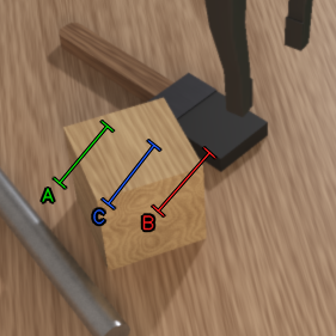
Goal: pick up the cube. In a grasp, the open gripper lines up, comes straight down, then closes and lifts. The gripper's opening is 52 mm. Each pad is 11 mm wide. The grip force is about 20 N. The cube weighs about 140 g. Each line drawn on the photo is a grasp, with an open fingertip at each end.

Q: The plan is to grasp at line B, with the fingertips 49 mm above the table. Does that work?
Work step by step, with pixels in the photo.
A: Open fingertips: (158, 210) and (209, 152)
Way in: clear.
The fingers overlap it by 13 mm from their tips.
They meet a corner or a slope.
That's too steep for friction to hold.
Answer: No
